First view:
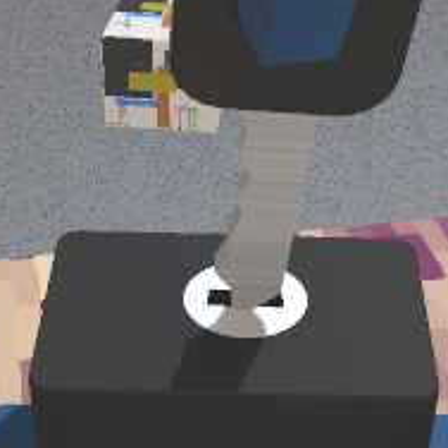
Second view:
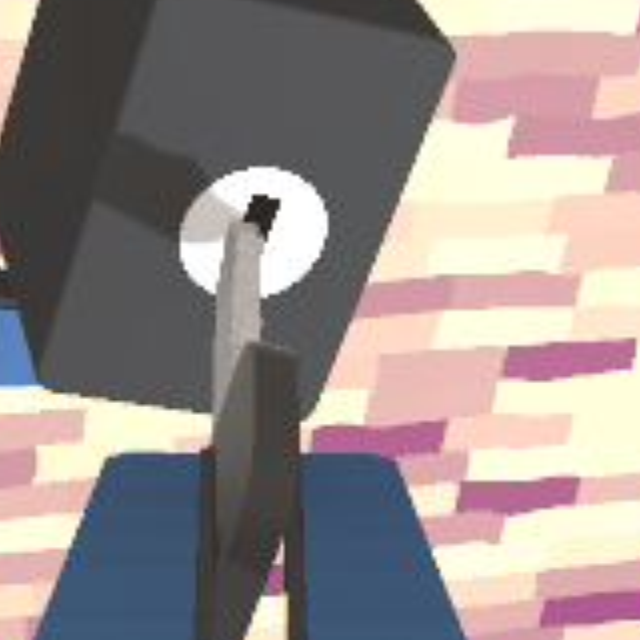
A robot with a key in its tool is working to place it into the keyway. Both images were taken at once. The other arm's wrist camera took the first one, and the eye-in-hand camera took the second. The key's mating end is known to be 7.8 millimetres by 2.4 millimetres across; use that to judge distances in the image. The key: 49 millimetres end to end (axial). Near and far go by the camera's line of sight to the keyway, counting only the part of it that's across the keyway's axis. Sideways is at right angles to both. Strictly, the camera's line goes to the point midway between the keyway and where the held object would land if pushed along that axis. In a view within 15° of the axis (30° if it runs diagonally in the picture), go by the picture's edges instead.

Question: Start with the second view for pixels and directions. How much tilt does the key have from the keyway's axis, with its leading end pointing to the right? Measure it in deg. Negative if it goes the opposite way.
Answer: 13
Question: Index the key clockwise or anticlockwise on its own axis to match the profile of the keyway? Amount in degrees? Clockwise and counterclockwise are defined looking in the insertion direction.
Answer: 3° clockwise
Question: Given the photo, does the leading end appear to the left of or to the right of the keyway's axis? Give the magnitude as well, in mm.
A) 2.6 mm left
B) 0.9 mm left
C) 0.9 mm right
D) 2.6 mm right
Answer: B
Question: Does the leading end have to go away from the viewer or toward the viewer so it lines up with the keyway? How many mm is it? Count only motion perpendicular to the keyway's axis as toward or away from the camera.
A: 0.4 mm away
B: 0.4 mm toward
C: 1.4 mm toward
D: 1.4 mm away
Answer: D
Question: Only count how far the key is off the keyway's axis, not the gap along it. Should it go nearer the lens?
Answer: No
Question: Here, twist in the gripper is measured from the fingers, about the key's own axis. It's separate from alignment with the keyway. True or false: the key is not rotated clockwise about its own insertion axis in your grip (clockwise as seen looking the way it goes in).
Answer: False
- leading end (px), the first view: (241, 300)
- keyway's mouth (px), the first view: (245, 298)
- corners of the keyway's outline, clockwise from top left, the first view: (208, 289), (282, 291), (283, 307), (207, 306)
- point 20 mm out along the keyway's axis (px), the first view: (250, 140)
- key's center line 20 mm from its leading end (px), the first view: (264, 169)
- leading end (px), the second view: (241, 232)
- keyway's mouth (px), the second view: (253, 234)
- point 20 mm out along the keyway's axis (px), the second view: (309, 352)
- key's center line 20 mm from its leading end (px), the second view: (240, 358)
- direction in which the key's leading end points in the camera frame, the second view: [0.02, -0.59, 0.81]
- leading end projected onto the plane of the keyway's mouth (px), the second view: (239, 227)
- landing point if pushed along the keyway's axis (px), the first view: (241, 307)
